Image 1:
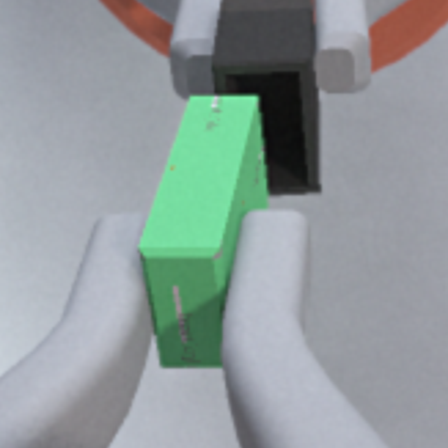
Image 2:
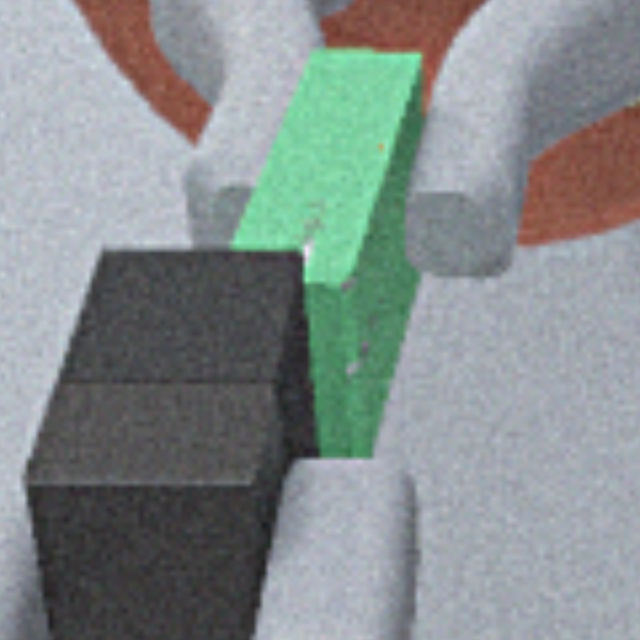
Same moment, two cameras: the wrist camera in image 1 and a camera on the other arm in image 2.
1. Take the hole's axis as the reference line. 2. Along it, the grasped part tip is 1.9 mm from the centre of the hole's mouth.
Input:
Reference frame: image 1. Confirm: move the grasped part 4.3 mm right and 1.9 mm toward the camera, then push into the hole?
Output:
No. Tilt the grasped part's tail end 4.6 degrees right, pivoting on its tip. Then make that move, and slide it straight in.
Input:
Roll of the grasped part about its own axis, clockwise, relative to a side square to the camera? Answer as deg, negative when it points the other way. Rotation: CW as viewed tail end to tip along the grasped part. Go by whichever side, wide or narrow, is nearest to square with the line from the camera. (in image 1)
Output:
-18.3
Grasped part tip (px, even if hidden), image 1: [231, 149]
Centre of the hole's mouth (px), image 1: [268, 132]
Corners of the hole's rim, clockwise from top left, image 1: [224, 74], [299, 70], [308, 186], [238, 190]
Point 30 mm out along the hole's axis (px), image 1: [259, 279]
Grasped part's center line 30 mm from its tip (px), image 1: [191, 302]
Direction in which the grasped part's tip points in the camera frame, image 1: [0.00, -0.55, 0.83]
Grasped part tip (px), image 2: [295, 379]
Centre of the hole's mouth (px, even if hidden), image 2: [218, 381]
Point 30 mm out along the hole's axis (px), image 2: [272, 154]
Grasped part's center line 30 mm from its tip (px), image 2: [370, 156]
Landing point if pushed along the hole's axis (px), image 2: [292, 396]
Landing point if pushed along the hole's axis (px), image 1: [232, 141]
